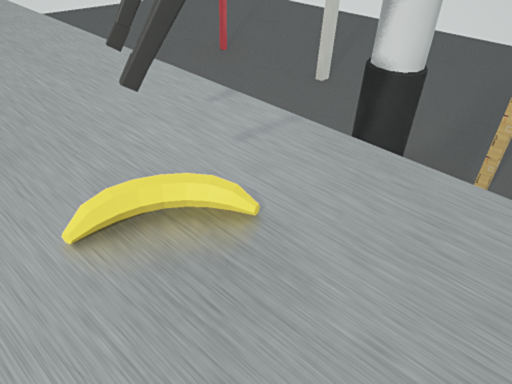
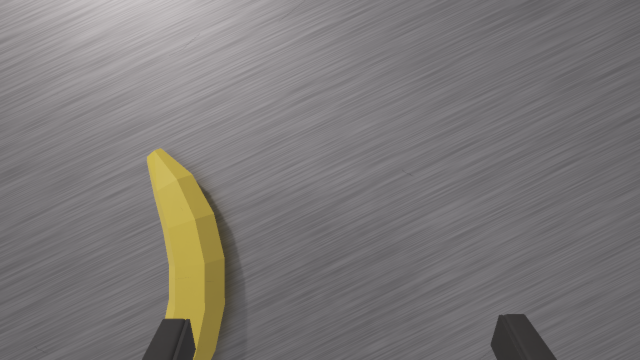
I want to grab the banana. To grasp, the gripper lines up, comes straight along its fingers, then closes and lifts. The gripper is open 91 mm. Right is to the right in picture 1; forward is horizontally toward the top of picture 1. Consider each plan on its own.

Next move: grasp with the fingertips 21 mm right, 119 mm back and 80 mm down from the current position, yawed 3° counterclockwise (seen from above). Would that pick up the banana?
No.

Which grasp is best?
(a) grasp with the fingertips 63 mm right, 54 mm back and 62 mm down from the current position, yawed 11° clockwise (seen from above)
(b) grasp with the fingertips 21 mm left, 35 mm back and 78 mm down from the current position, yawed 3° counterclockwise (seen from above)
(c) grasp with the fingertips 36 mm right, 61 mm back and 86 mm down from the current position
(c)

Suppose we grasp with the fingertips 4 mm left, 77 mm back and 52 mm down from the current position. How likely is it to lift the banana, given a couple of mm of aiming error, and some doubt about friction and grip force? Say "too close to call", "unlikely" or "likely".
unlikely

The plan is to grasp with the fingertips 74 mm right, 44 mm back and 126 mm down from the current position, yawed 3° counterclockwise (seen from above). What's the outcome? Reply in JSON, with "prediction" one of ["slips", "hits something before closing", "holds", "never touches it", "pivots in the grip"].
{"prediction": "hits something before closing"}
